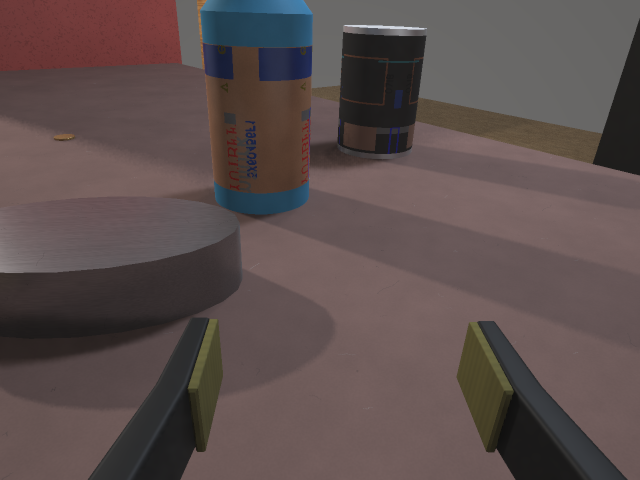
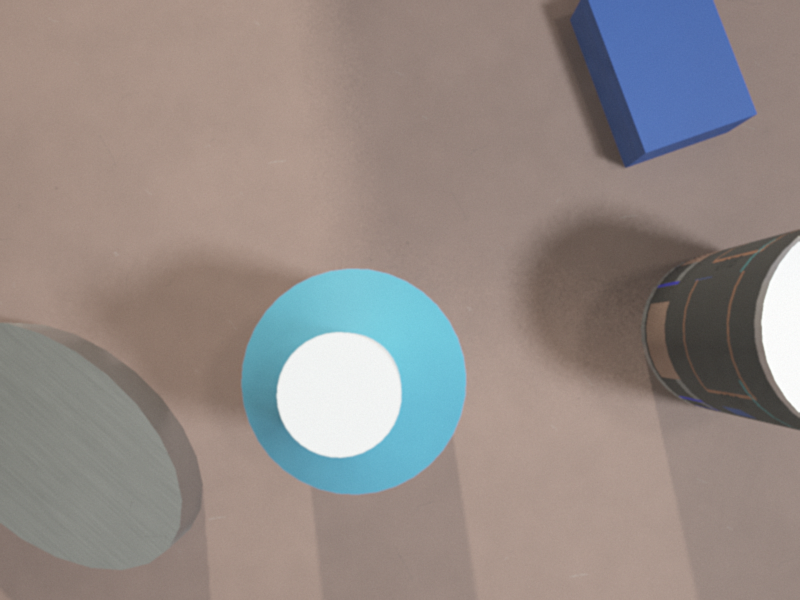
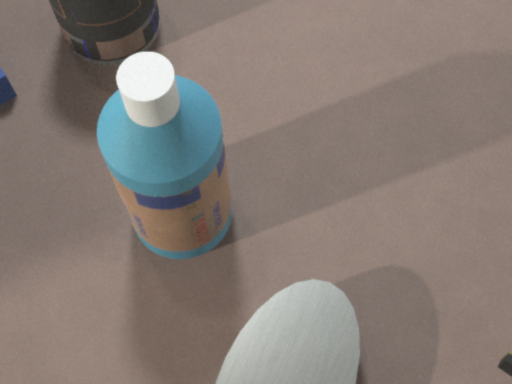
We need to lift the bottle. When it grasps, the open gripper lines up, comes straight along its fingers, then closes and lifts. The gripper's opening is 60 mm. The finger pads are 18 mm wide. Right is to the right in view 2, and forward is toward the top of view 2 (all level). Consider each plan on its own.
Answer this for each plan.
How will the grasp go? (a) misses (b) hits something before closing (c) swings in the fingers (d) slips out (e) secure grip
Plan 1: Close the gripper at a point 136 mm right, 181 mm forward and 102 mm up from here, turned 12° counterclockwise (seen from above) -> e
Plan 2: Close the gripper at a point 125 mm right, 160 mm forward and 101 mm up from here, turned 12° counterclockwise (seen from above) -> a
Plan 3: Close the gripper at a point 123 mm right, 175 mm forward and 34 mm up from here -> b
